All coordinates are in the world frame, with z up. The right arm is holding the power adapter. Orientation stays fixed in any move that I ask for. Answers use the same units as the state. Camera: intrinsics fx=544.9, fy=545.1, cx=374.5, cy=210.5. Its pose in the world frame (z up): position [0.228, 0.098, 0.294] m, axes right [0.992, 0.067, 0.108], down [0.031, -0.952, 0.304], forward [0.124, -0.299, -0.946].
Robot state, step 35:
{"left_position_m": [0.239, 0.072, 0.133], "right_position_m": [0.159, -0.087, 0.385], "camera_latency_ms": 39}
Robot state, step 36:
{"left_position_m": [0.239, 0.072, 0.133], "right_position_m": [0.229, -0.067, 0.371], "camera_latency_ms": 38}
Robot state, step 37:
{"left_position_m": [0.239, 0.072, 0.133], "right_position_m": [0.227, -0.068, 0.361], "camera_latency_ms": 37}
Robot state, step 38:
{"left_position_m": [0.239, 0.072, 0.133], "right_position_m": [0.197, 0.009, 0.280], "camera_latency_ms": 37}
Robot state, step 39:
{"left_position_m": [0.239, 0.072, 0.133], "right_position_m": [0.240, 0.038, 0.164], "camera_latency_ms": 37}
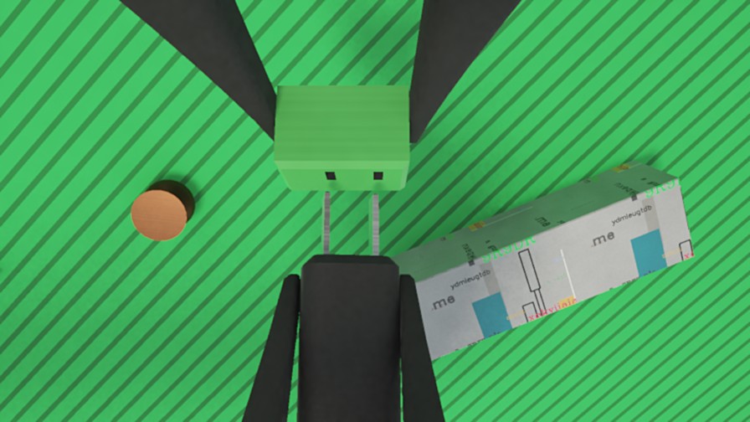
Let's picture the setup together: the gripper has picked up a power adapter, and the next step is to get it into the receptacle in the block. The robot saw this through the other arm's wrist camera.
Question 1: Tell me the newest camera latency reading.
37 ms
